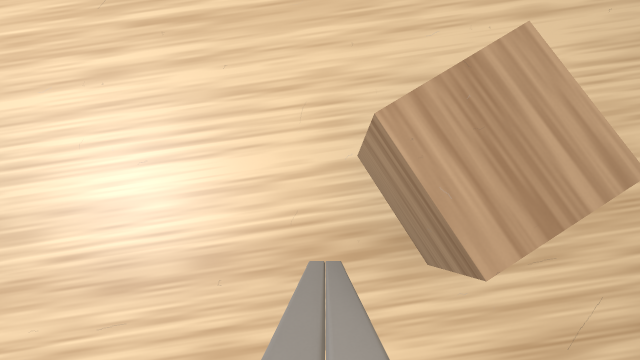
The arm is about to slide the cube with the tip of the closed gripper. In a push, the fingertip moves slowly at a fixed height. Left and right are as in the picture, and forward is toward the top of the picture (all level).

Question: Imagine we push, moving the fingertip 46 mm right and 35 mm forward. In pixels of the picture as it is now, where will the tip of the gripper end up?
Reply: (442, 180)

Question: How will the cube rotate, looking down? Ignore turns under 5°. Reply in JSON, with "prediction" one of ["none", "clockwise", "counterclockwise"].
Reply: {"prediction": "none"}

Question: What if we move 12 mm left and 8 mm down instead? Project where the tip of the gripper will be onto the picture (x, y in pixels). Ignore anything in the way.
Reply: (294, 270)

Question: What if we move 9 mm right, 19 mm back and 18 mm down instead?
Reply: (346, 314)

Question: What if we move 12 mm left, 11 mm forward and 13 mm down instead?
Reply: (295, 241)

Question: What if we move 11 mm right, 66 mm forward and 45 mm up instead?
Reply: (365, 45)
